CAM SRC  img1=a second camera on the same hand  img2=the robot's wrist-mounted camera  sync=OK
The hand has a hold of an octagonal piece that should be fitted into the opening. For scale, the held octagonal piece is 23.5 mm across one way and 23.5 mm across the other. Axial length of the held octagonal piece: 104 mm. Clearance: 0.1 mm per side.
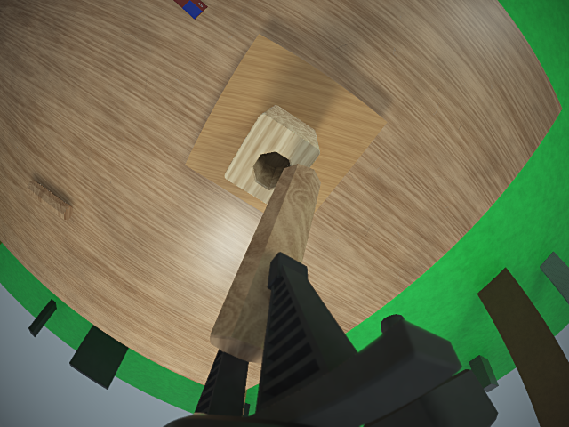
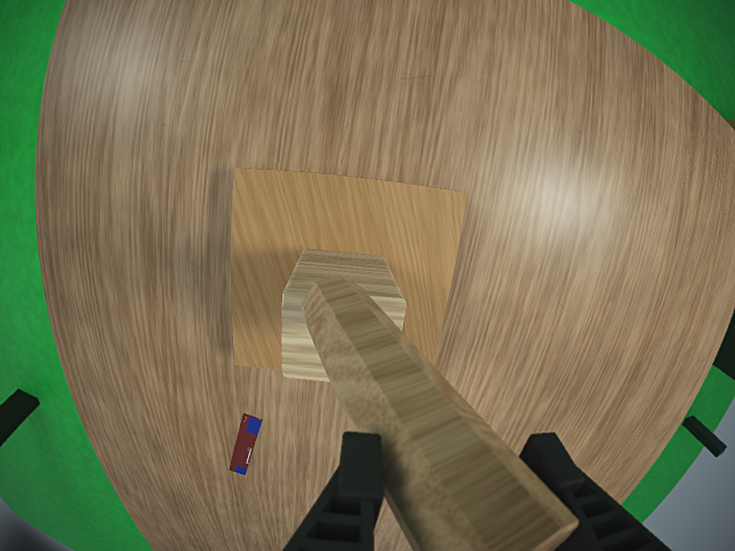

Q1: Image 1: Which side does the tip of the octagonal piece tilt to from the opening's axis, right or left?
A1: Right

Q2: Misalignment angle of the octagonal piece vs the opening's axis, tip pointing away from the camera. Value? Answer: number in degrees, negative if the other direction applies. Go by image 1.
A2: -15

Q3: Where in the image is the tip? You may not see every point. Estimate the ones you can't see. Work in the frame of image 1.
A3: (300, 181)

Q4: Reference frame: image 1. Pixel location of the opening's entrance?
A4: (272, 170)

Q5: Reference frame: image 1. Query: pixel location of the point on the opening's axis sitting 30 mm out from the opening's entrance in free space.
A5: (265, 189)

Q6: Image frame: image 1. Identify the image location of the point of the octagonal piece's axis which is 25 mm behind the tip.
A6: (291, 207)

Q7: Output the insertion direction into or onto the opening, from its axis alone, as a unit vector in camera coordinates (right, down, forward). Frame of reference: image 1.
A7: [0.07, -0.47, 0.88]

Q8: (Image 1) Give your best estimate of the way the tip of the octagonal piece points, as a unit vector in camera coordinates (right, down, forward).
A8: [0.24, -0.65, 0.72]

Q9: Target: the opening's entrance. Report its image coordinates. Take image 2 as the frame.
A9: (348, 335)

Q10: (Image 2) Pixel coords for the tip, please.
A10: (333, 306)

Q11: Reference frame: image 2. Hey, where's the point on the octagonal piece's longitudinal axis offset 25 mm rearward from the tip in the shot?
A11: (354, 339)

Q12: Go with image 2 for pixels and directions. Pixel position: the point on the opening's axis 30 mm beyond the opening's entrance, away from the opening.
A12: (350, 375)

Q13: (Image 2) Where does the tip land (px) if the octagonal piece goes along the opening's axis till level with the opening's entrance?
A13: (334, 297)

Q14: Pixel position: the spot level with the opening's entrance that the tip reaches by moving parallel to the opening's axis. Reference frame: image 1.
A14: (300, 175)

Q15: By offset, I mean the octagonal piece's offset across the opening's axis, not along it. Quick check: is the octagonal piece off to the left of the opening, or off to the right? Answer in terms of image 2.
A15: It's off to the left.

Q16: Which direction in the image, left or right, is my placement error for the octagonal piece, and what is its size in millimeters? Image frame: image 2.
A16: Left, 6 mm

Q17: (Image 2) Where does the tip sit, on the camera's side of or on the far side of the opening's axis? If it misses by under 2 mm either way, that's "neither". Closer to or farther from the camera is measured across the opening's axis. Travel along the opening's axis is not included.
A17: Camera's side

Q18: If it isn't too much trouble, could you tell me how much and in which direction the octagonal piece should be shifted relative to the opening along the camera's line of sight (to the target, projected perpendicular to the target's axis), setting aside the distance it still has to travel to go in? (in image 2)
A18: 17 mm away from the camera
